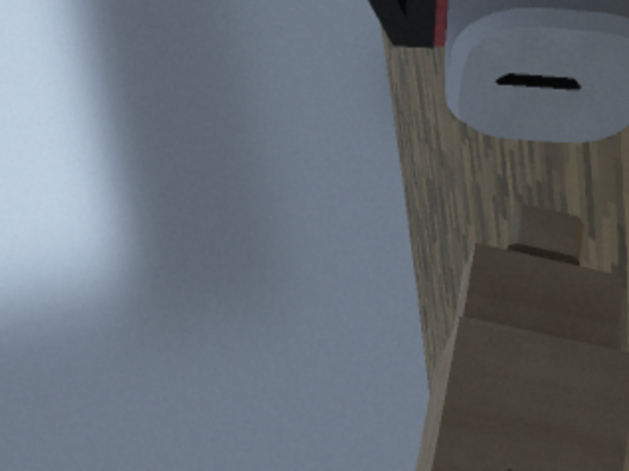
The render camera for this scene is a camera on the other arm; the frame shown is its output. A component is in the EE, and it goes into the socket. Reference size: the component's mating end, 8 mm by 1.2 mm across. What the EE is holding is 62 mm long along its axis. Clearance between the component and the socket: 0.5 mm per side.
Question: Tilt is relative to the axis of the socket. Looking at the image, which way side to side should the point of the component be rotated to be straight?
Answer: Left
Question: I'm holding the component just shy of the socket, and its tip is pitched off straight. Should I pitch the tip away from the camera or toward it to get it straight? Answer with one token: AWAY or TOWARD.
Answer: TOWARD
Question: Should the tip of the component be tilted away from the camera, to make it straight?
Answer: No
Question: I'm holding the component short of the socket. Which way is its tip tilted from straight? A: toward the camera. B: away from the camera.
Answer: B
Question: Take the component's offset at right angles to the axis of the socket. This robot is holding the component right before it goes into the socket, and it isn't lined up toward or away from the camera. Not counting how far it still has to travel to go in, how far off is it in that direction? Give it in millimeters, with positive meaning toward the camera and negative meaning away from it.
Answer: -11 mm
